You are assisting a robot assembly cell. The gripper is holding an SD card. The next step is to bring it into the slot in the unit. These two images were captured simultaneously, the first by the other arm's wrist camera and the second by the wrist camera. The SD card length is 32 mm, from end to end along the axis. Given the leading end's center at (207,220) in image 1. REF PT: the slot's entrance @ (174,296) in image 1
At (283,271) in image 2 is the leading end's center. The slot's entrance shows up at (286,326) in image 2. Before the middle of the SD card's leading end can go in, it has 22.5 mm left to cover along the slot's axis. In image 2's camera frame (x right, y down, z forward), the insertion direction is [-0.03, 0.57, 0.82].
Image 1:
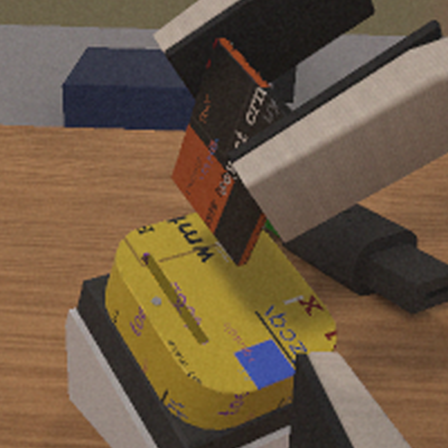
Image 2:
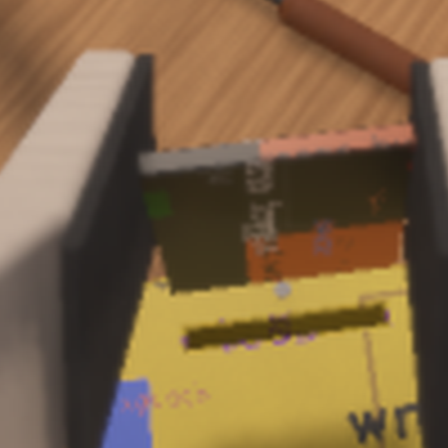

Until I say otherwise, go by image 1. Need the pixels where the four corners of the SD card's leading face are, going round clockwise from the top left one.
(170,178), (179,176), (246,264), (237,267)
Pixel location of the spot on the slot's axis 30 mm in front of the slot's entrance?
(213,192)
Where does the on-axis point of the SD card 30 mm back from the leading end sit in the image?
(256,91)
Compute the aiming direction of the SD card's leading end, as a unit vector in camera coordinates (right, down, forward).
[-0.23, 0.66, 0.72]
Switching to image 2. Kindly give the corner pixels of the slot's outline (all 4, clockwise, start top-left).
(184,328), (384,303), (387,323), (186,349)
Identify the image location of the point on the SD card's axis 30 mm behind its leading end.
(278,157)
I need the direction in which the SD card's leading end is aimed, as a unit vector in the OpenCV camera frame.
[-0.03, 0.56, 0.83]
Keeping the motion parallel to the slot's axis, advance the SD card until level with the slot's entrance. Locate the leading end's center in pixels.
(287,334)
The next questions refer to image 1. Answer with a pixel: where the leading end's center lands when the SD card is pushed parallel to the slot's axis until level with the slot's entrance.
(178,295)
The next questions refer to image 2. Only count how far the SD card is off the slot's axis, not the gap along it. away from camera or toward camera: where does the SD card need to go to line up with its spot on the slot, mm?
away from camera, 1 mm
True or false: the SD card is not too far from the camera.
True
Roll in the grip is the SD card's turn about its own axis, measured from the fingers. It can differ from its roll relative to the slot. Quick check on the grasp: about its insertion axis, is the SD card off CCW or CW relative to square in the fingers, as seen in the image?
CCW
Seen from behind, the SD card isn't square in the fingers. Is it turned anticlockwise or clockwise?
anticlockwise
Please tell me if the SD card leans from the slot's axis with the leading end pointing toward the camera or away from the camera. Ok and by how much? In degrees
0°
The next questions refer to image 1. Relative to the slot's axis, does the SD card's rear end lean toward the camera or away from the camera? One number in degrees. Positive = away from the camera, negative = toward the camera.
0
